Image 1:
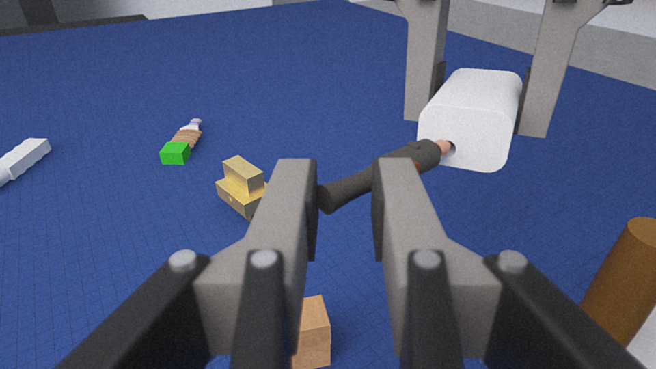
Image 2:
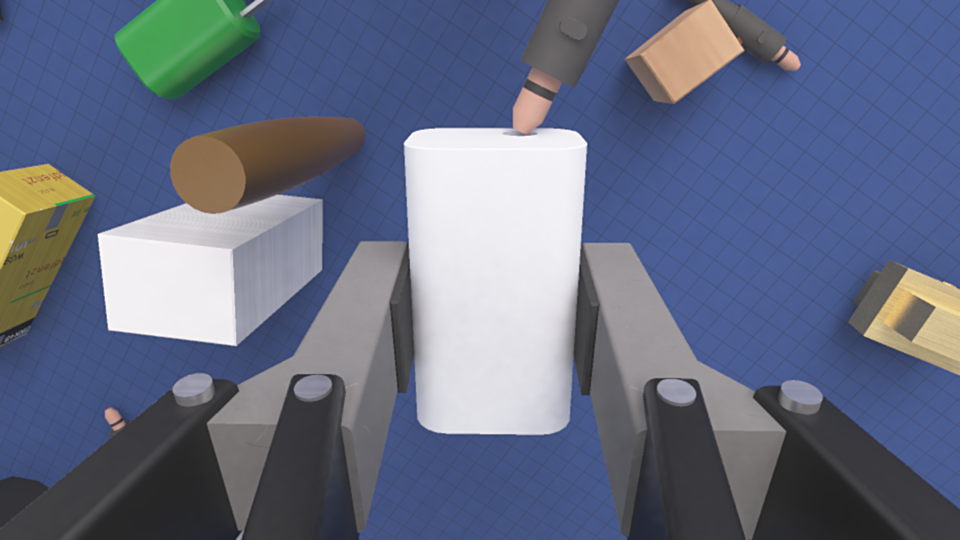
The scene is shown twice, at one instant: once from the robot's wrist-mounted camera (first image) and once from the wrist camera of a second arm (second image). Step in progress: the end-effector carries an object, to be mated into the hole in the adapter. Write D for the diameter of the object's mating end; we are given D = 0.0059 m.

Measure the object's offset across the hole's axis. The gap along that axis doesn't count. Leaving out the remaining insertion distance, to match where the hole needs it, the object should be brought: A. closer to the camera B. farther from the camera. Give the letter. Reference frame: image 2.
B
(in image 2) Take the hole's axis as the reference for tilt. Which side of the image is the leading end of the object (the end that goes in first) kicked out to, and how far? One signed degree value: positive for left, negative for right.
25°
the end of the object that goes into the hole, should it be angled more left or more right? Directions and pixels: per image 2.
right
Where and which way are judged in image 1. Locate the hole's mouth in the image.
(446, 148)
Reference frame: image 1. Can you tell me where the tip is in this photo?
(447, 145)
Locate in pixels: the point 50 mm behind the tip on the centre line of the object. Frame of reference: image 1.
(340, 192)
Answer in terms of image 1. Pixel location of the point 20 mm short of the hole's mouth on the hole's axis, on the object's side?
(434, 172)
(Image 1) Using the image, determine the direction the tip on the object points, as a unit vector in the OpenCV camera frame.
[0.77, -0.33, 0.55]
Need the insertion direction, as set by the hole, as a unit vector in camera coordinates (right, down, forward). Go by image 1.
[0.43, -0.45, 0.78]
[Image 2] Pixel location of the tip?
(520, 130)
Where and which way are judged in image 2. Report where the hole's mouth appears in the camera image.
(519, 133)
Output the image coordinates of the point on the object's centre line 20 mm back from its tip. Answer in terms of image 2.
(572, 22)
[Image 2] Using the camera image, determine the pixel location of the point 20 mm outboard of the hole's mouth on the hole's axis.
(522, 16)
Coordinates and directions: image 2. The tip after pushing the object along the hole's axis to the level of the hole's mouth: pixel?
(520, 135)
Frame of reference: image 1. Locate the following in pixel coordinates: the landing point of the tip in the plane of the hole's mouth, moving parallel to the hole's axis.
(447, 144)
